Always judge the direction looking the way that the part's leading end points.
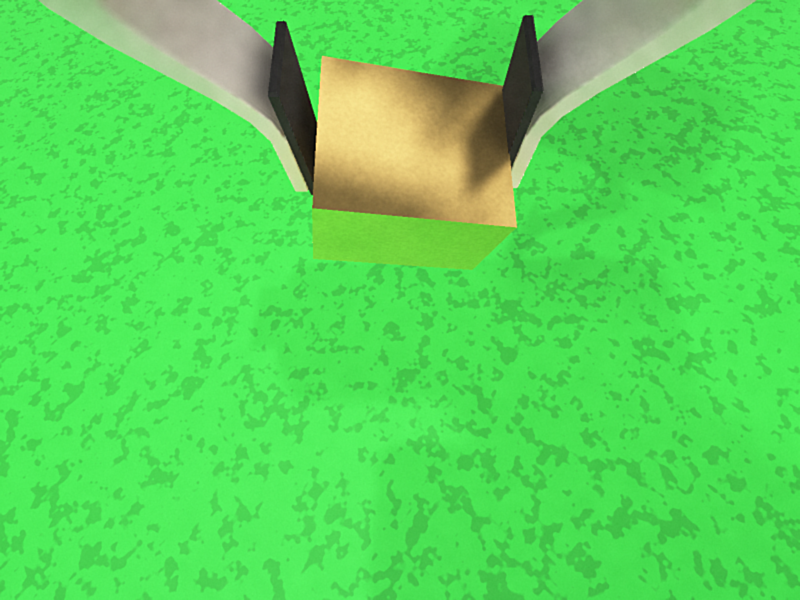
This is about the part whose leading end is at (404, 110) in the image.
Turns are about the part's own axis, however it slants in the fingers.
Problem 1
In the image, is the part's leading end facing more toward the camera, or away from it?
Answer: Away
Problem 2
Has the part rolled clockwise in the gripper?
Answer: Yes
